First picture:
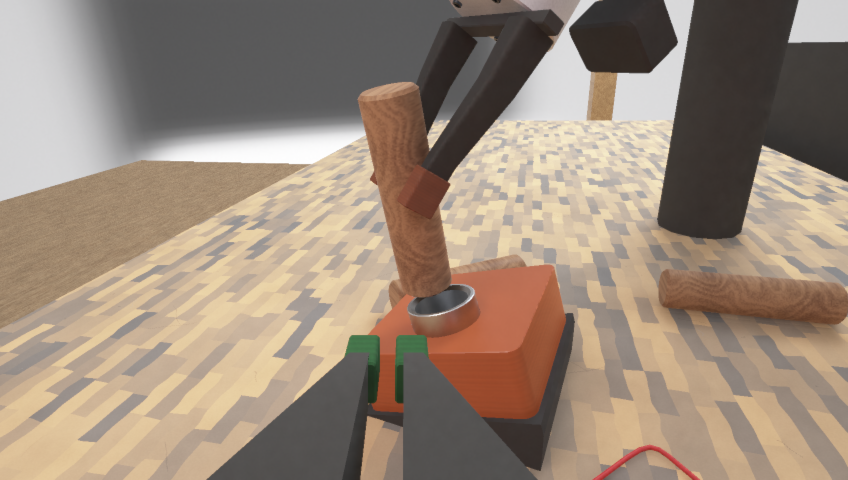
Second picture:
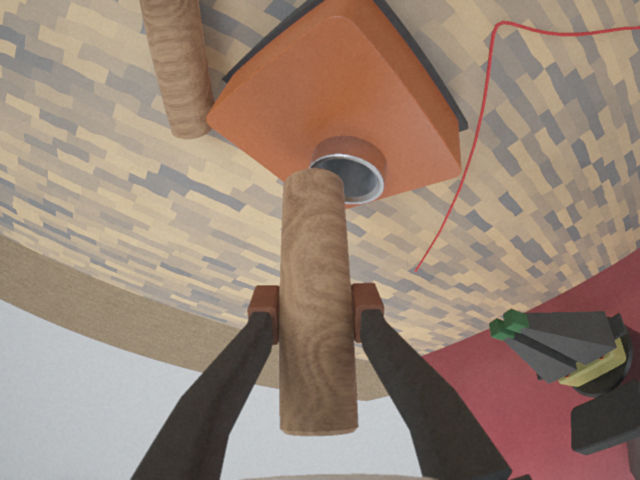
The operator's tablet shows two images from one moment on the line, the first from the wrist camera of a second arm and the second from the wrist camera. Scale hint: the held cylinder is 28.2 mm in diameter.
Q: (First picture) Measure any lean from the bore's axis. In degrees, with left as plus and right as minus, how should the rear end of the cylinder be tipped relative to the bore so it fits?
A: +5°
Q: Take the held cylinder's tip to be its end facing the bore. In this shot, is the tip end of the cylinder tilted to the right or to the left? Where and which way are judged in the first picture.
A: It's tilted to the left.
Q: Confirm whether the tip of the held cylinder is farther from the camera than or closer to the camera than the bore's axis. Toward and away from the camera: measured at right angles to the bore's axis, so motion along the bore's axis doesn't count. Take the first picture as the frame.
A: farther
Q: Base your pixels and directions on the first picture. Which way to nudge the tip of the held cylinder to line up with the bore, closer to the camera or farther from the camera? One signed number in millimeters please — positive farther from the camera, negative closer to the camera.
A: -14
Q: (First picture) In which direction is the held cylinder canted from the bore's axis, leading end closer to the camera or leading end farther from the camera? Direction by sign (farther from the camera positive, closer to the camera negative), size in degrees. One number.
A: 13
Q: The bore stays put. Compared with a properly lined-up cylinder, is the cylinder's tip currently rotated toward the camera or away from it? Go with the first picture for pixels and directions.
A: The tip is rotated 13° away from the camera.
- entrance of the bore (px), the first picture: (440, 298)
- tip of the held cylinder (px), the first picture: (427, 284)
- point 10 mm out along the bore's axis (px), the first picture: (435, 281)
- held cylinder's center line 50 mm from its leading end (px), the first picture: (410, 202)
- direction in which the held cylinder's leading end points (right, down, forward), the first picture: [0.18, 0.87, 0.46]
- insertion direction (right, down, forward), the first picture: [0.28, 0.93, 0.25]
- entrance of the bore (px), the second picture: (345, 182)
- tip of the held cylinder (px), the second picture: (313, 184)
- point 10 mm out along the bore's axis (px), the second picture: (341, 199)
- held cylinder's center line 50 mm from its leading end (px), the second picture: (315, 286)
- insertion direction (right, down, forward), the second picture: [0.20, -0.87, 0.44]
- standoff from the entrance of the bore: 5 mm
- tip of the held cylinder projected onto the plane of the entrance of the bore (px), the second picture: (315, 177)
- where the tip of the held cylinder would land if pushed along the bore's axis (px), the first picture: (429, 292)
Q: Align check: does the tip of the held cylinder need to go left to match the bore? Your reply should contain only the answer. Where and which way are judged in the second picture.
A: no
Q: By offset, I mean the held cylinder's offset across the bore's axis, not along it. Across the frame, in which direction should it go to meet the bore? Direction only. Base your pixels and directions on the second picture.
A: right
